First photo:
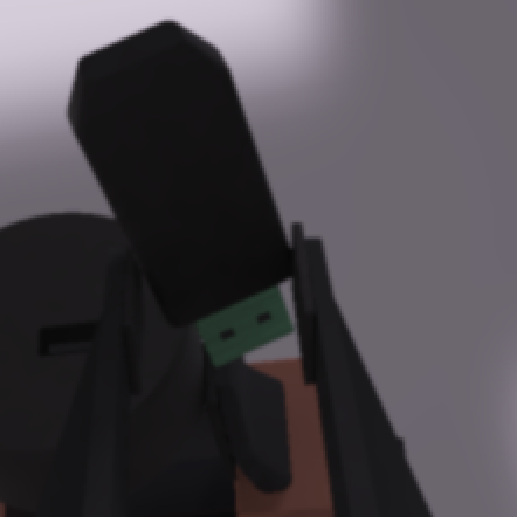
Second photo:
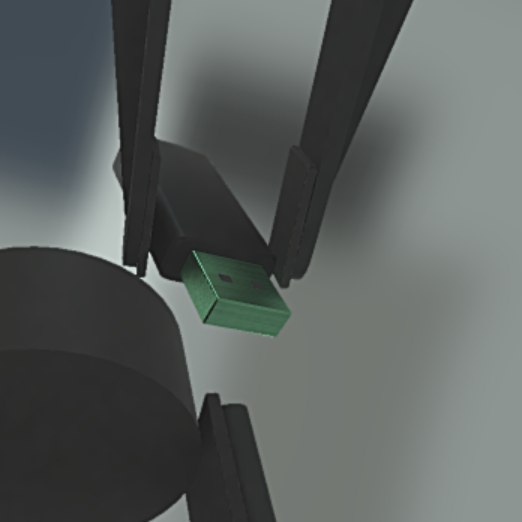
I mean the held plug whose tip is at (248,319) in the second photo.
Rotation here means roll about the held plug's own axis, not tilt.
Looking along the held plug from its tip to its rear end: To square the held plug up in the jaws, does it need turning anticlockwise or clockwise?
anticlockwise
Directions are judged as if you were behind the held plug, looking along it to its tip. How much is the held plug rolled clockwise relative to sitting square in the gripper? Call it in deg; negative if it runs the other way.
-17
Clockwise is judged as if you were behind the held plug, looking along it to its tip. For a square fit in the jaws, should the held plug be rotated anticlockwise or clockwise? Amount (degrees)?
17° clockwise
